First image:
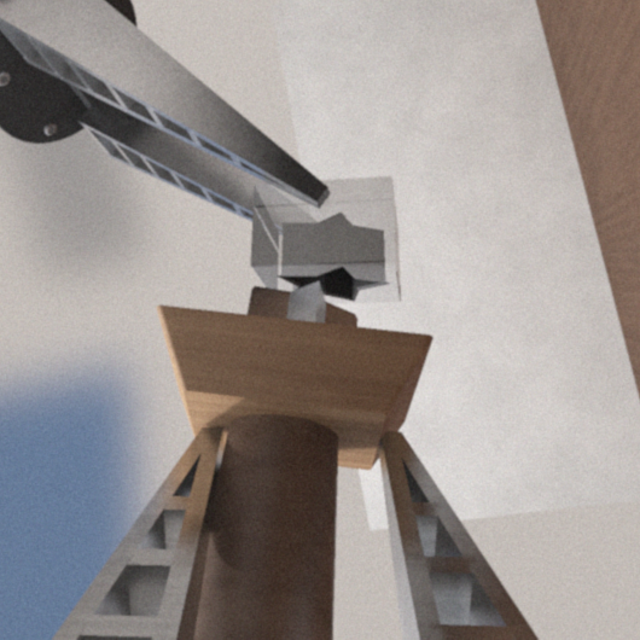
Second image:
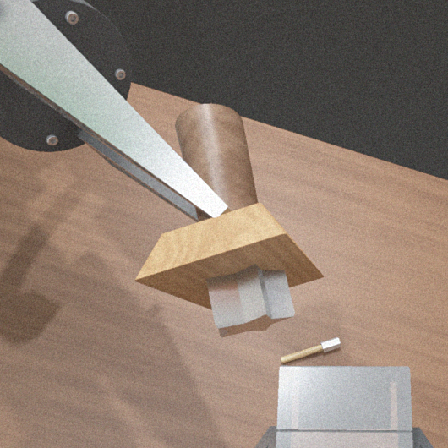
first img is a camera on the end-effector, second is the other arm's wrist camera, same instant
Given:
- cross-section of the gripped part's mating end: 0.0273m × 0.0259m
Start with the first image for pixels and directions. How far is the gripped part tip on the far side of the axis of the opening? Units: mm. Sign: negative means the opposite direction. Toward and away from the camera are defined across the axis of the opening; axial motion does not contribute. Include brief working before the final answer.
The first image: tip at [300, 307], opening at [330, 285]
The second image: tip at [253, 325], opening at [344, 374]
Let g be the gap along the axis, d the offset away from the first image's camera, and s the offset to the right in the first image
s ≈ -8.1 mm
In the first image it looks 5.5 mm out along the axis: 0.95 g + 0.31 d + 0.01 s = 5.5
In the second image it looks -30.3 mm across the axis (right is positive): 0.99 d + 0.15 s = -30.3
Solving: g = 15.5 mm, d = -29.4 mm
Final answer: -29.4
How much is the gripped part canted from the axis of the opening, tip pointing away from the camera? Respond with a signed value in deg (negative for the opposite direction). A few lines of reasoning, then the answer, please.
If it were straight, the gripped part would be seen about 74° from end-on
It's seen about 60° from end-on
Its rear end leans 74 - 60 = 14° closer to the camera, so its tip points farther from the camera
Final answer: 14
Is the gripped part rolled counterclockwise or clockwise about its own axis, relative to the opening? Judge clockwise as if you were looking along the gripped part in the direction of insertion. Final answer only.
Clockwise
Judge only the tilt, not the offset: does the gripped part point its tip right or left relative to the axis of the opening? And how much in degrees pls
5° right
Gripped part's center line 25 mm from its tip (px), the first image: [287, 403]
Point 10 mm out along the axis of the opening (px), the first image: [330, 319]
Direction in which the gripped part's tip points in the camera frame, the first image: [0.12, -0.77, 0.62]
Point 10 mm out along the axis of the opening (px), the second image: [344, 344]
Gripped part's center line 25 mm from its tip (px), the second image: [238, 256]
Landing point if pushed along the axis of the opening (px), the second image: [250, 372]
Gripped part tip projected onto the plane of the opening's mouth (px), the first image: [301, 249]
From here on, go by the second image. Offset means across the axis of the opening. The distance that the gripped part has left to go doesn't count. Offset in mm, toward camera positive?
0.9 mm
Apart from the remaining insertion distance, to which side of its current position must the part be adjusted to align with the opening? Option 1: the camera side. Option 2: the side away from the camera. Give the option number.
2
